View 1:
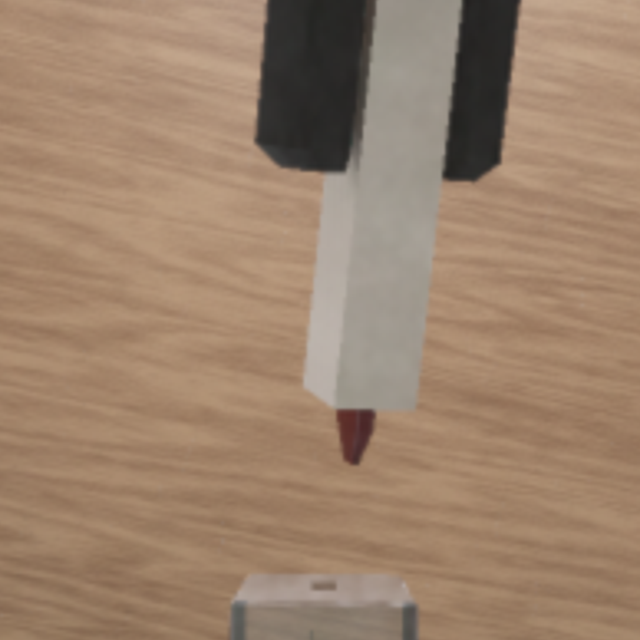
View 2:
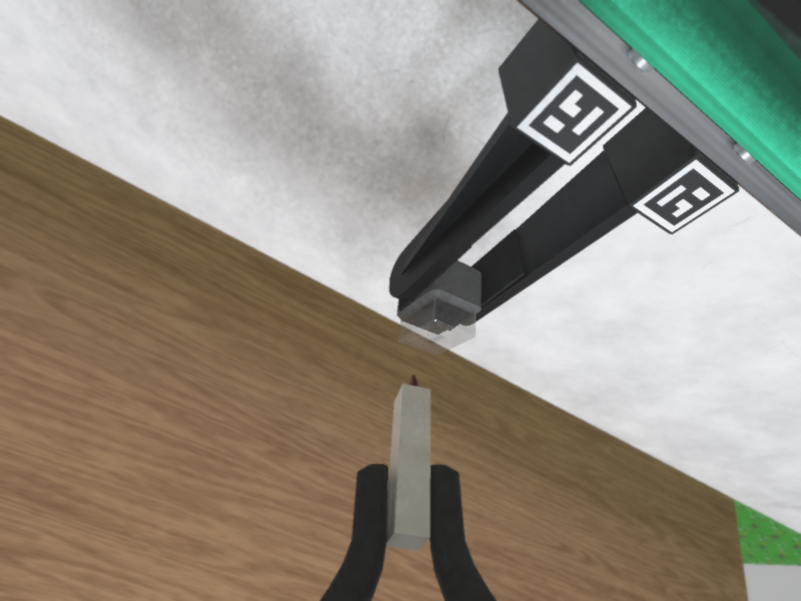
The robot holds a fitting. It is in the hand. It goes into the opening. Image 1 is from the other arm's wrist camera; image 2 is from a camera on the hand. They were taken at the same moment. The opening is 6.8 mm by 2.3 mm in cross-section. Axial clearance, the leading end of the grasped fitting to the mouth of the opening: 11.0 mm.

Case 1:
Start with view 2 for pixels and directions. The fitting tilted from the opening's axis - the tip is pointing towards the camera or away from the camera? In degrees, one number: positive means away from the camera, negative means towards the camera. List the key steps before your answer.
If it were straight, the fitting would be seen about 69° from end-on
It's seen about 55° from end-on
Its tail end leans 69 - 55 = 14° towards the camera, so its tip points away from the camera
So: 14

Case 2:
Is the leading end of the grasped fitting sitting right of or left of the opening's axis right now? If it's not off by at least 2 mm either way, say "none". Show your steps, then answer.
Tip at [412, 377], opening at [435, 339]
Gap along the axis ≈ 11.0 mm
Pushed straight in, it lands at [415, 344]
Its miss has a component of 19.3 px left
Scale that way ≈ 3.26 px/mm
Offset = 19.3 / 3.26 = 5.9 mm
So: Left

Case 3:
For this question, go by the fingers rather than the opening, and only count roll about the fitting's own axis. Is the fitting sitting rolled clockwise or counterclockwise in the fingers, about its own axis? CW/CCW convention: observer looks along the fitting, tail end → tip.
Clockwise

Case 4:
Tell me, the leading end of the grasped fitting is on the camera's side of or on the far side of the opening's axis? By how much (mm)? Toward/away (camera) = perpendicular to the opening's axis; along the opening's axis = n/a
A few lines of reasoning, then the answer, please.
View 2: tip at [412, 377], opening at [435, 339]
View 1: tip at [350, 462], opening at [324, 586]
Let g be the gap along the axis, d the offset away from view 2's camera, and s the offset to the right in view 2
s ≈ -5.9 mm
In view 2 it looks 11.8 mm out along the axis: 0.9 g + 0.43 d + 0.01 s = 11.8
In view 1 it looks 2.5 mm across the axis (right is positive): -0.54 d - 0.84 s = 2.5
Solving: g = 11.0 mm, d = 4.5 mm
So: Far side, 4.5 mm

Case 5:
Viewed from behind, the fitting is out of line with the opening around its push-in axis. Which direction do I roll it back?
Clockwise

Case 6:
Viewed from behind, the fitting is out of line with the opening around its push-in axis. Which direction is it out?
Counterclockwise
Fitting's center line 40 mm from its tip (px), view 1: [394, 52]
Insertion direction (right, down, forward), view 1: [-0.01, 0.99, -0.16]
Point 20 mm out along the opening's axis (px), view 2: [431, 403]
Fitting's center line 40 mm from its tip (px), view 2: [407, 515]
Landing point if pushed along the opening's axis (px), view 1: [350, 577]

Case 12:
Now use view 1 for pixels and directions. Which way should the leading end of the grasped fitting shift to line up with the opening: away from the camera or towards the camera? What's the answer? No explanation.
Towards

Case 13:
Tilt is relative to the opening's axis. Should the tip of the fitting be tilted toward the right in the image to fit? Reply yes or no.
yes

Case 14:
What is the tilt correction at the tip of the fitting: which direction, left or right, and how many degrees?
Right, 6°
